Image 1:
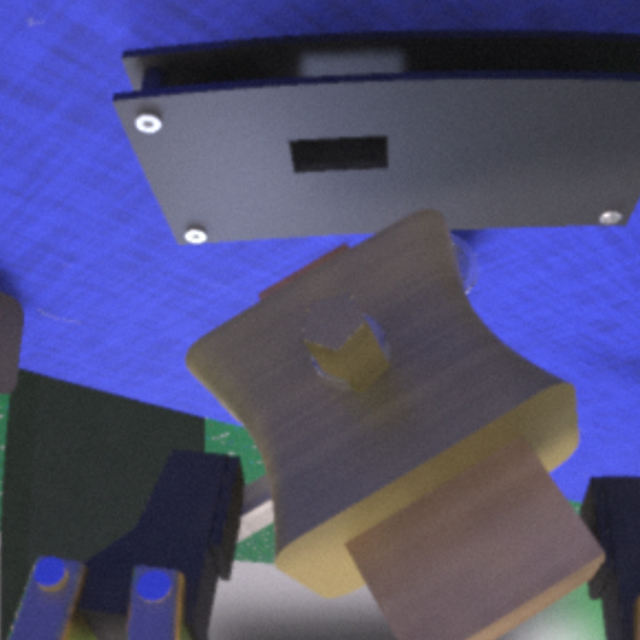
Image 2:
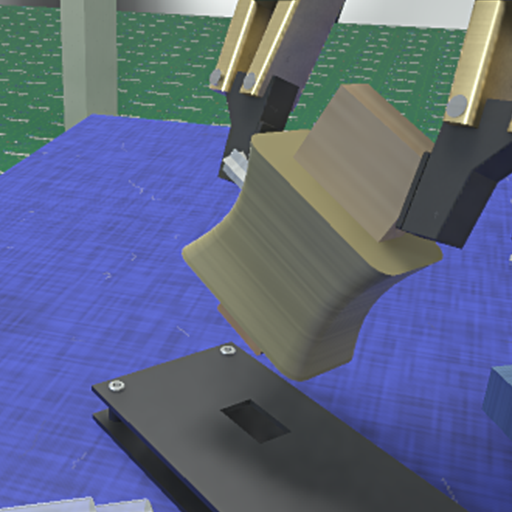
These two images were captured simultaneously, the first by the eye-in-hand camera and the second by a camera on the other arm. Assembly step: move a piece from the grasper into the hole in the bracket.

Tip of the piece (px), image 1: (310, 282)
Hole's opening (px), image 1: (339, 154)
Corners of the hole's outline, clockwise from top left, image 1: (287, 140), (387, 135), (388, 168), (294, 173)
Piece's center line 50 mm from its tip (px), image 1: (450, 517)
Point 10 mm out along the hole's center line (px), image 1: (339, 198)
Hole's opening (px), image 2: (255, 420)
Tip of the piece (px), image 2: (248, 328)
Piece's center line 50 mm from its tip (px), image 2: (354, 186)
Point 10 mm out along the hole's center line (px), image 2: (257, 390)
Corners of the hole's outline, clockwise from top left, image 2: (219, 409), (250, 398), (292, 431), (260, 443)
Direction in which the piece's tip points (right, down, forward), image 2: [-0.39, 0.66, 0.64]
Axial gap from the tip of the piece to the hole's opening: 26.8 mm
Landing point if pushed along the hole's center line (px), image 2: (241, 411)
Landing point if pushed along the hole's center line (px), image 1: (311, 157)

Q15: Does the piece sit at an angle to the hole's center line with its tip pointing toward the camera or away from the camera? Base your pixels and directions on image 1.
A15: Away

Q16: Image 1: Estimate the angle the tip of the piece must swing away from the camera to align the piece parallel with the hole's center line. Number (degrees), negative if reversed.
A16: -15.9

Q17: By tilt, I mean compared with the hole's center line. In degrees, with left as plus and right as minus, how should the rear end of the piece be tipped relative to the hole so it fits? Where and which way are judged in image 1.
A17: +23.0°

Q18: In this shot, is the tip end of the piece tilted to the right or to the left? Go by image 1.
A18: It's tilted to the left.

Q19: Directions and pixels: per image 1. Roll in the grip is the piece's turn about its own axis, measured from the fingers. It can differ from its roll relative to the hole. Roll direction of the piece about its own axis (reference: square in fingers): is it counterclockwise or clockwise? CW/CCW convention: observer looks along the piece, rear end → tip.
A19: Counterclockwise

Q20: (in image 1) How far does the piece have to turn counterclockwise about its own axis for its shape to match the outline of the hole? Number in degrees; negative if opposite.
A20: -10.8

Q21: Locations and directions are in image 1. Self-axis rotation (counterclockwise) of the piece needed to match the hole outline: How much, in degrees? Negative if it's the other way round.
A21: -10.8

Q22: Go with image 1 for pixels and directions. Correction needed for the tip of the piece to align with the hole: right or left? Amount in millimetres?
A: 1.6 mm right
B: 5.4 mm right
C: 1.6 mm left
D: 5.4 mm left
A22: B

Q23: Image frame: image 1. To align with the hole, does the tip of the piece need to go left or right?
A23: Right
